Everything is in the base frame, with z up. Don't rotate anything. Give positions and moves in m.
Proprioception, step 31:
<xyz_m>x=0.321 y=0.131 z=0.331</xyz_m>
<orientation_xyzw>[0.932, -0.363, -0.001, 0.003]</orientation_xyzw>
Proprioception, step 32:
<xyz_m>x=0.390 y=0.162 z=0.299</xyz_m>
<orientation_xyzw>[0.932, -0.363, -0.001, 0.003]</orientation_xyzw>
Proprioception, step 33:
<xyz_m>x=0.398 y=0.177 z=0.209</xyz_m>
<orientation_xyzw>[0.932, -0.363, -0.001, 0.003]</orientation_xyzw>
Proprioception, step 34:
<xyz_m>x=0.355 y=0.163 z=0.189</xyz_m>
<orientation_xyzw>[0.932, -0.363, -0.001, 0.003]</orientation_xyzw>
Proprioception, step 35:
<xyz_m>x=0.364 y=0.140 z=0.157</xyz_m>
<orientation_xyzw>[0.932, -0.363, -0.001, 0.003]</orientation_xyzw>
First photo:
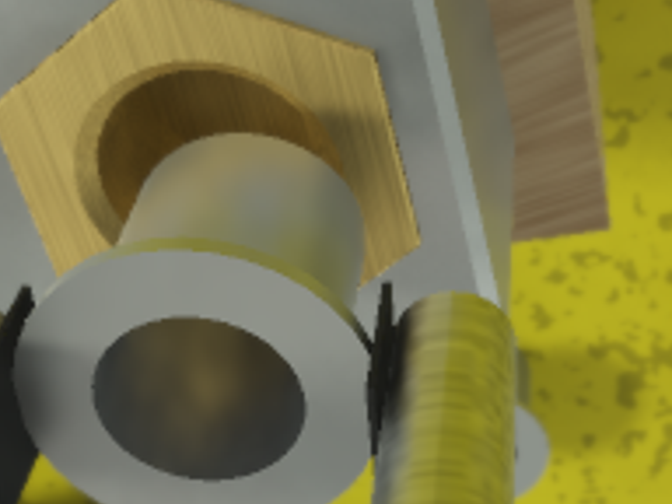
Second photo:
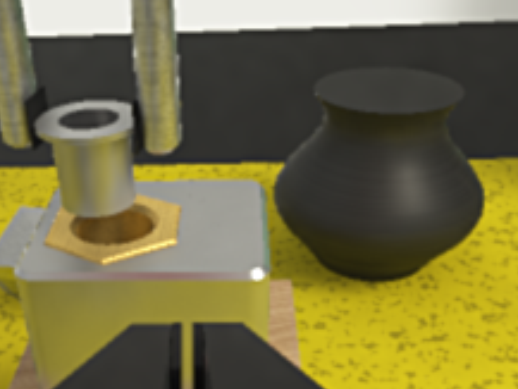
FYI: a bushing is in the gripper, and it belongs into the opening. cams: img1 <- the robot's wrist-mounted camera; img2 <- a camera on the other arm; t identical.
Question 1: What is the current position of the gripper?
x=0.364 y=0.140 z=0.157
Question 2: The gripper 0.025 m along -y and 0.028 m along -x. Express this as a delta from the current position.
x=-0.028 y=-0.025 z=0.000
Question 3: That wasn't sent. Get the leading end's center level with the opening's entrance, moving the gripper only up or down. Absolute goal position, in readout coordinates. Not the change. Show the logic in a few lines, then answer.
Now at x=0.364 y=0.140 z=0.157
Move by x=0.000 y=0.000 z=-0.007
x: 0.364 + 0.000 = 0.364
y: 0.140 + 0.000 = 0.140
z: 0.157 - 0.007 = 0.150
So: x=0.364 y=0.140 z=0.150
